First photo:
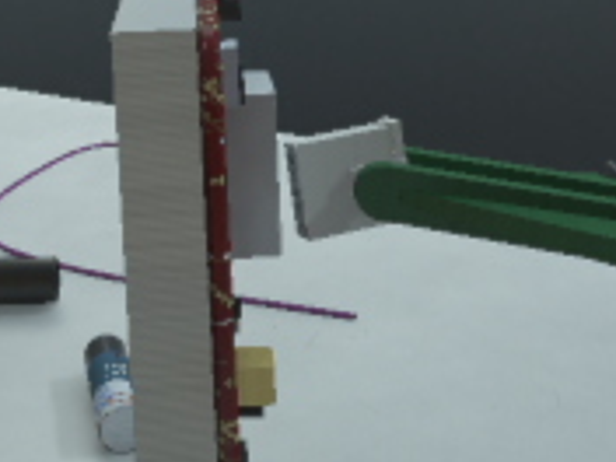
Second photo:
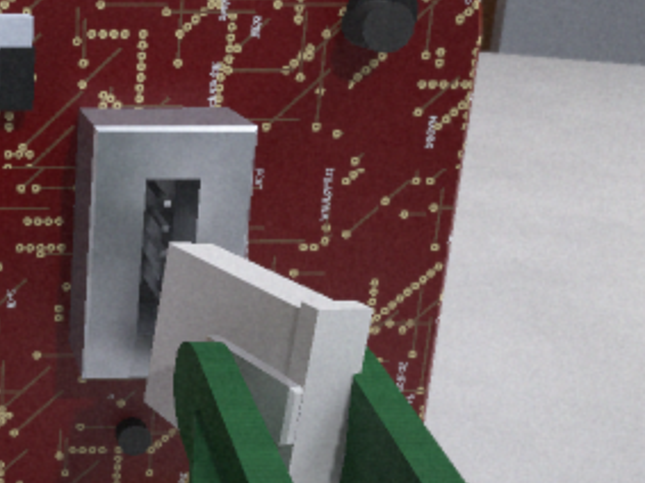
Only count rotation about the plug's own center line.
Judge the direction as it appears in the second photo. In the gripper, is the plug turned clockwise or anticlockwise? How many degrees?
7° clockwise
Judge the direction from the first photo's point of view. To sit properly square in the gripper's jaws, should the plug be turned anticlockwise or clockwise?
clockwise
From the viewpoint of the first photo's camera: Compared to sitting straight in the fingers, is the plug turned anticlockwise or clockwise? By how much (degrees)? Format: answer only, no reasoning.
7° anticlockwise
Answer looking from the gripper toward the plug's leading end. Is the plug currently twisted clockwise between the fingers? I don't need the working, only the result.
yes
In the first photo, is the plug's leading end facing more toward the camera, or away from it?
toward
